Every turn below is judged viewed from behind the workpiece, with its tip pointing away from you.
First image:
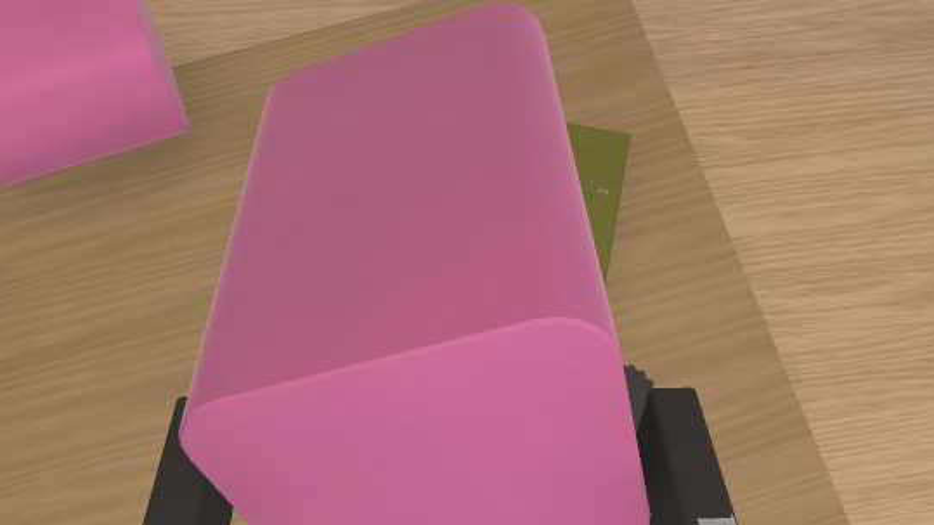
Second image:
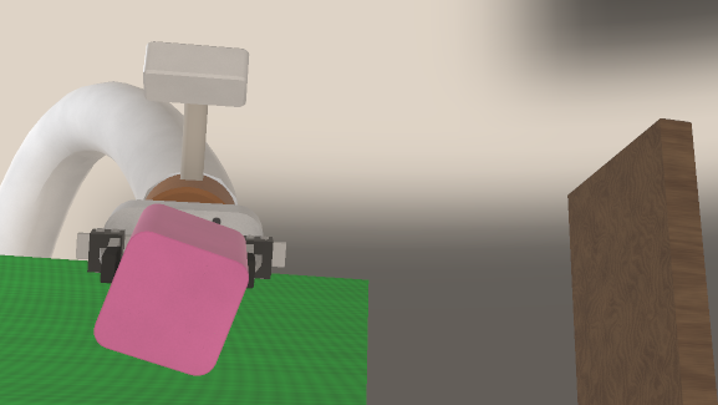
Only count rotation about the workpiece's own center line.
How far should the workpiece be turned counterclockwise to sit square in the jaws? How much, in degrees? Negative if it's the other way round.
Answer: -17
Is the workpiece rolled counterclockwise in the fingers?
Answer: yes
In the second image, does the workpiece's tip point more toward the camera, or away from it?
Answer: toward
